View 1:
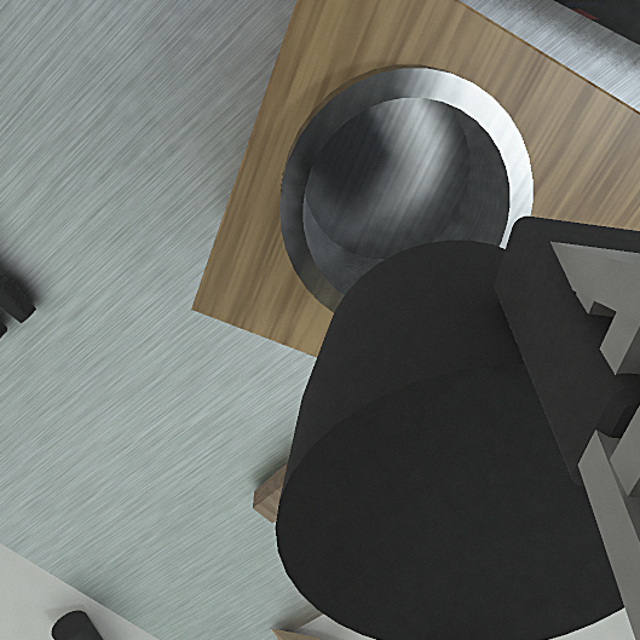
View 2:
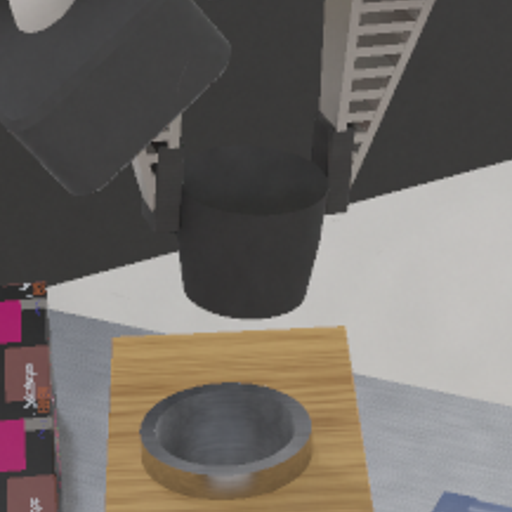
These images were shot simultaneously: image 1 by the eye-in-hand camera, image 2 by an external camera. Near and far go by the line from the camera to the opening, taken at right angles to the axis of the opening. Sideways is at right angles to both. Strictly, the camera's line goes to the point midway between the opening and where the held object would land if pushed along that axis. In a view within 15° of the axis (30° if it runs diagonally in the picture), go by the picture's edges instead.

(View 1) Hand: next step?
Swing the gripped plug's back end 5° right and 3° toward the camera, pivoting on its leading end. Move the gripped plug 3.0 mm right and 5.5 mm toward the camera. Then guide it straight in.
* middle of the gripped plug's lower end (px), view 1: [444, 356]
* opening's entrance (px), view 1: [406, 215]
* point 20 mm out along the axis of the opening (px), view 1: [429, 260]
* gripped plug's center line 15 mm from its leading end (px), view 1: [463, 444]
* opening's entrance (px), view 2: [225, 427]
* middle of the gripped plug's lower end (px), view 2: [244, 288]
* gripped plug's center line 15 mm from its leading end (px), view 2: [248, 226]
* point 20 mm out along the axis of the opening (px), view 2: [220, 348]
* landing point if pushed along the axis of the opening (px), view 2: [251, 420]
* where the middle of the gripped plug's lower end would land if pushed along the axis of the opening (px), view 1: [403, 257]

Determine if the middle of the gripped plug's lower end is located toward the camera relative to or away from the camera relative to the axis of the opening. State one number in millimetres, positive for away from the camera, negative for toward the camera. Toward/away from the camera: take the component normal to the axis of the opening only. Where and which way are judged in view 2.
2.5

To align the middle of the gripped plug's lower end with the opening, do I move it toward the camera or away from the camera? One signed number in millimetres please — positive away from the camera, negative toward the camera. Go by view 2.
-2.5
